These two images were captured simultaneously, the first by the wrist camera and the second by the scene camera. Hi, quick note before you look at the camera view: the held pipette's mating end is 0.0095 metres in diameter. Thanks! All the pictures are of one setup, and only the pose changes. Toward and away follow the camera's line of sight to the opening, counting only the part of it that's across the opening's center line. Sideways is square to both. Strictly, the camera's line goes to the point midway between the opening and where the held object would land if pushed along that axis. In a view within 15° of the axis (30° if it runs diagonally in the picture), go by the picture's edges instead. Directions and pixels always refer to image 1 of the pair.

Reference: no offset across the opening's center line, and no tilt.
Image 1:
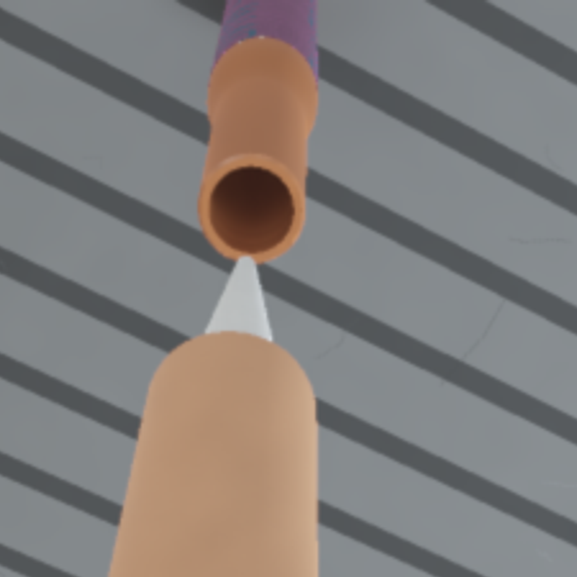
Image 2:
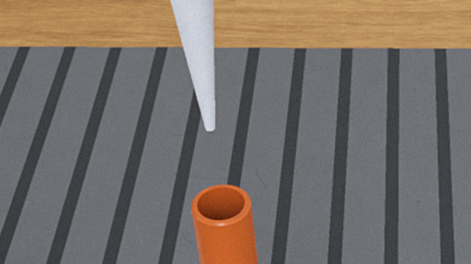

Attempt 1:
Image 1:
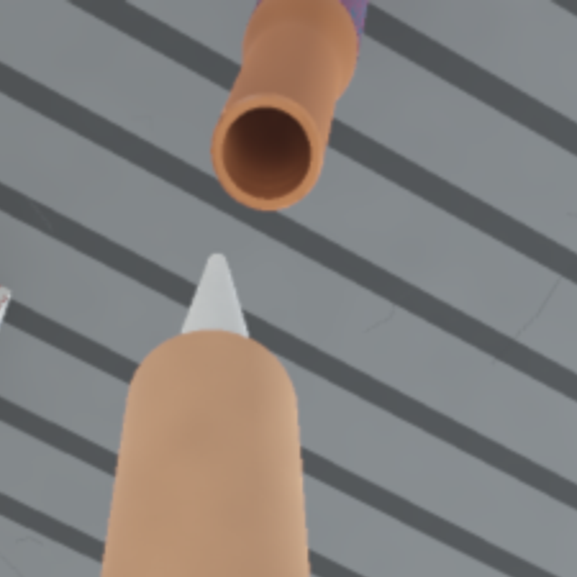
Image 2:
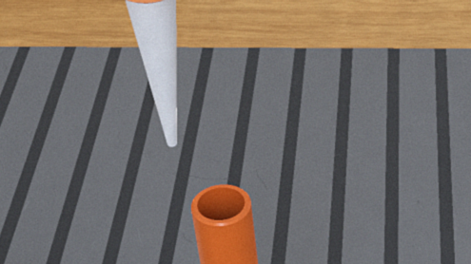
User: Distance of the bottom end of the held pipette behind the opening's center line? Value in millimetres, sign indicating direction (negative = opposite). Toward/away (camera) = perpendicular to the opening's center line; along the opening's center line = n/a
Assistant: +8
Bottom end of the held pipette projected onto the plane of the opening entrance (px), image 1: (232,218)

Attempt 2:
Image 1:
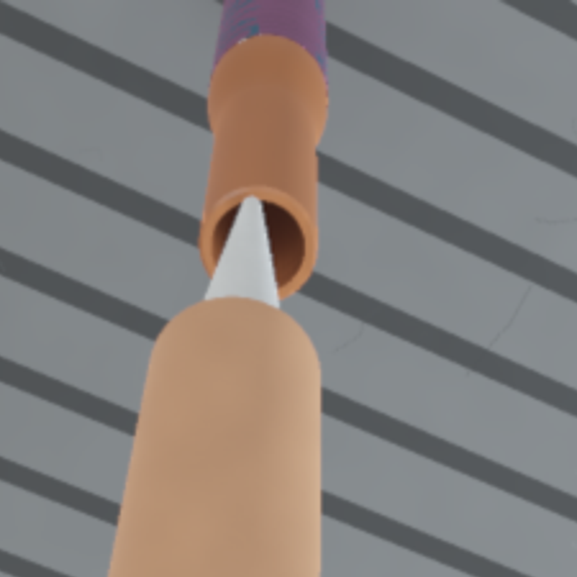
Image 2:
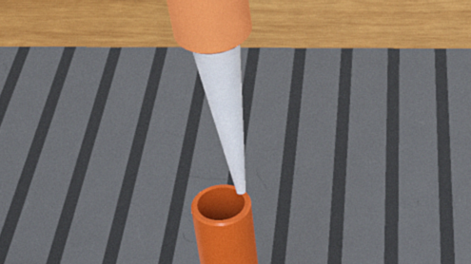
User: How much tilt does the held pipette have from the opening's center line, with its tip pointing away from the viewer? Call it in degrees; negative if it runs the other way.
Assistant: -2.1
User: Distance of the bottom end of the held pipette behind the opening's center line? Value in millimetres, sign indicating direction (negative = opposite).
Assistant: -5
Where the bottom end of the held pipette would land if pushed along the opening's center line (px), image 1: (251,201)

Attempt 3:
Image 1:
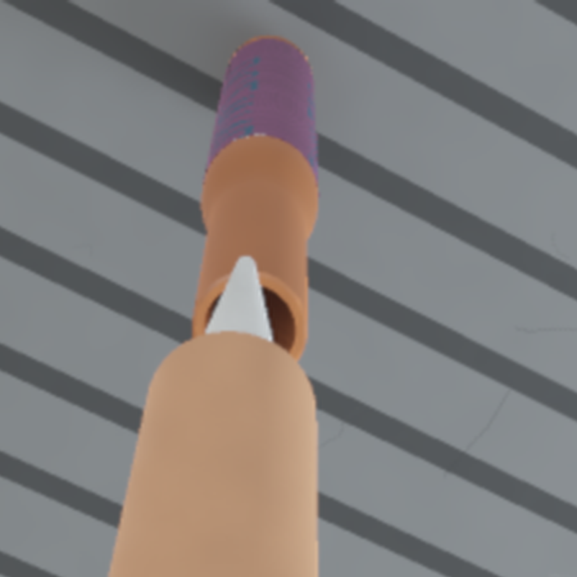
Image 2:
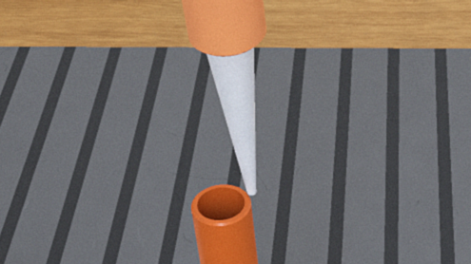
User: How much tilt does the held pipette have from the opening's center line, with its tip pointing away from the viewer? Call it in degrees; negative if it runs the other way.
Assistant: -1.6
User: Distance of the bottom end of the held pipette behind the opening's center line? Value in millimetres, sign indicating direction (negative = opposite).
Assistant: -7
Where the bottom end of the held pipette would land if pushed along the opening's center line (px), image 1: (246,264)

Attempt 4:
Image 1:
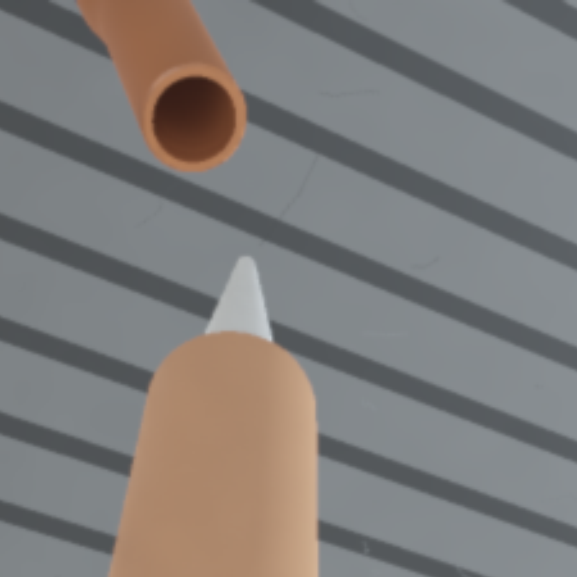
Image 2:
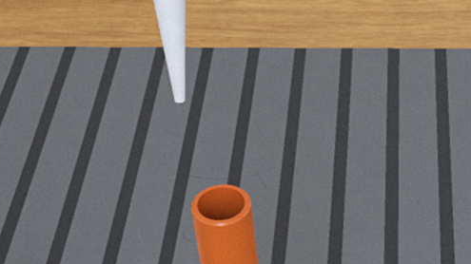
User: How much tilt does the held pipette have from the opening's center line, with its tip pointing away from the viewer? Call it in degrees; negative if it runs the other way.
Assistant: +10.5
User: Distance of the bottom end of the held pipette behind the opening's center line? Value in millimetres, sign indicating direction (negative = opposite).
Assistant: +5
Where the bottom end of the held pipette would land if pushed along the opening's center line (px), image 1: (200,164)
